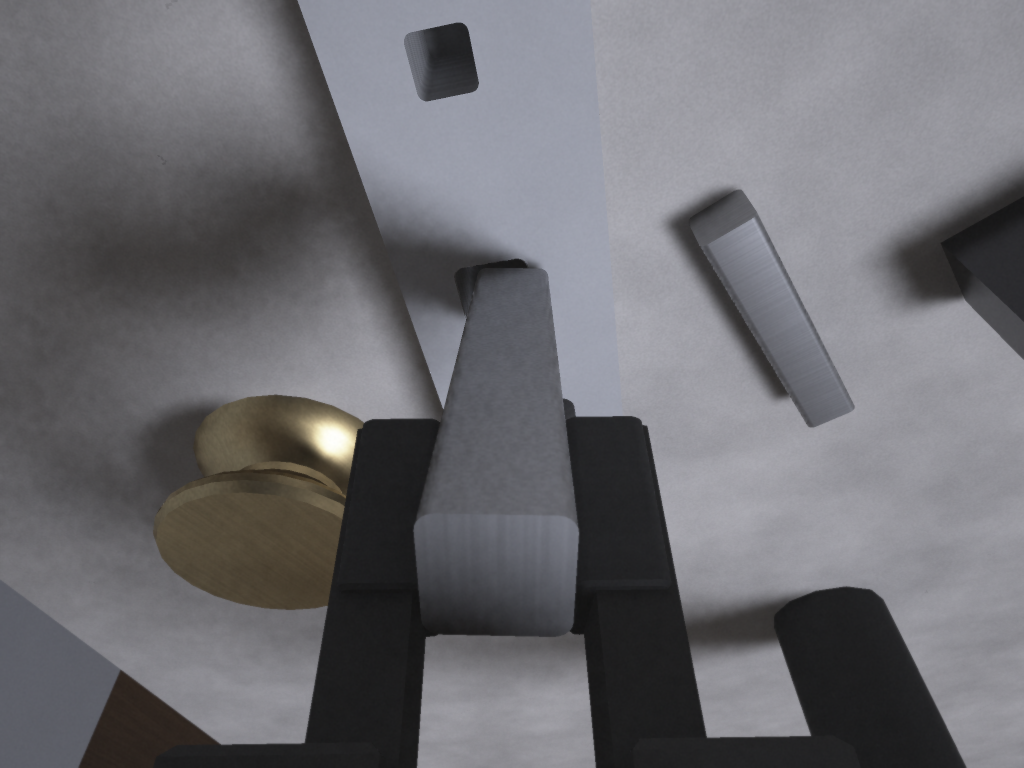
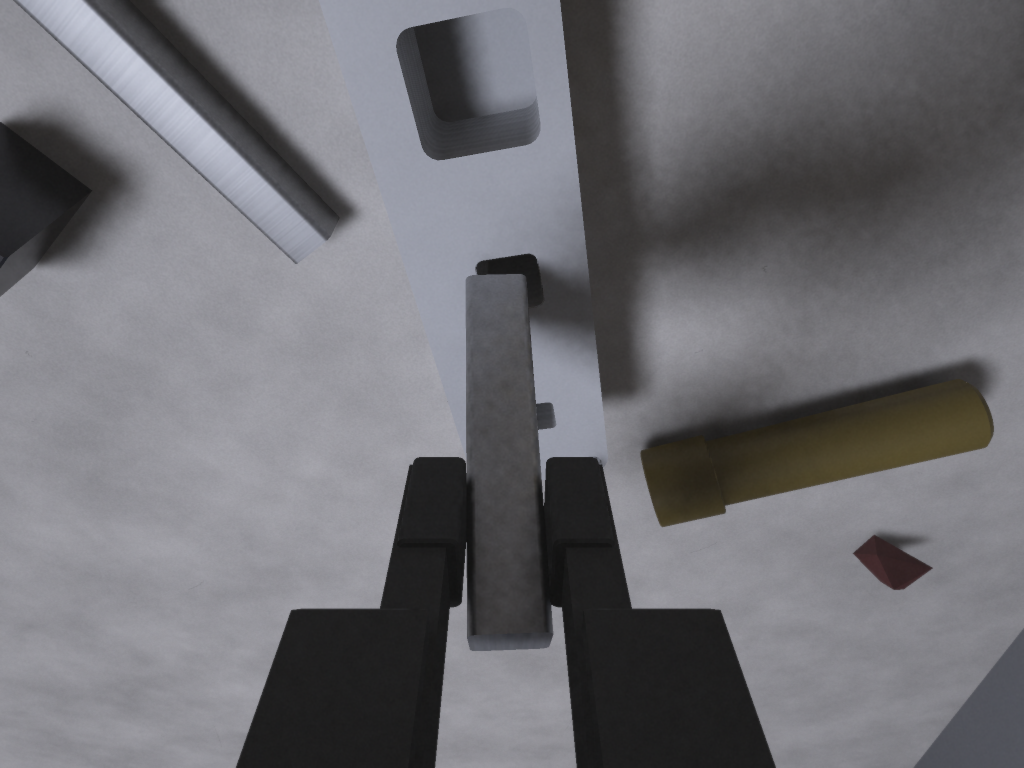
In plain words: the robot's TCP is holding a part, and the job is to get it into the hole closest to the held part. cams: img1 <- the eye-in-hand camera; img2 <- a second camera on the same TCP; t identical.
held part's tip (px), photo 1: [512, 302]
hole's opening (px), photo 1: [496, 294]
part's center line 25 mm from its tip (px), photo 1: [509, 348]
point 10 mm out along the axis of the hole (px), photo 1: [496, 322]
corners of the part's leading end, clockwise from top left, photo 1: [476, 268], [548, 268], [546, 335], [478, 334]
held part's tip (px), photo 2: [496, 295]
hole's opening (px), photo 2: [510, 284]
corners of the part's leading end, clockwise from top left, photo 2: [465, 275], [526, 273], [524, 313], [468, 314]
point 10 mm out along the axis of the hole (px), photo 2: [510, 306]
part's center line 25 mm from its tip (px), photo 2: [499, 379]
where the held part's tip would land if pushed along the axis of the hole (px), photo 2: [496, 286]
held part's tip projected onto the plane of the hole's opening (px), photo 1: [512, 291]

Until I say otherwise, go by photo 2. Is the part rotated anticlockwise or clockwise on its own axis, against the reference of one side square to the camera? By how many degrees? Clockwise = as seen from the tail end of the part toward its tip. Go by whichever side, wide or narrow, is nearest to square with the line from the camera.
1° clockwise

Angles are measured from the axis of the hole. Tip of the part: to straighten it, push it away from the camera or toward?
Away

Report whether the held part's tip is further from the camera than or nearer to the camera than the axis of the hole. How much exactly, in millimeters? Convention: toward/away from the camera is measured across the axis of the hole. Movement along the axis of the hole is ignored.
0.7 mm further

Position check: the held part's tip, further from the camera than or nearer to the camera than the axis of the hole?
further

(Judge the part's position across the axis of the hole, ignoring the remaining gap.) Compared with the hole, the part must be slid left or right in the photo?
Right

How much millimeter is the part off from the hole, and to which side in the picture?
3.4 mm to the left

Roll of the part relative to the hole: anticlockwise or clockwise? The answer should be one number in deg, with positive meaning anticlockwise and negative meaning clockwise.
-10

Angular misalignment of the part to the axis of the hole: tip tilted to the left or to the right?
left
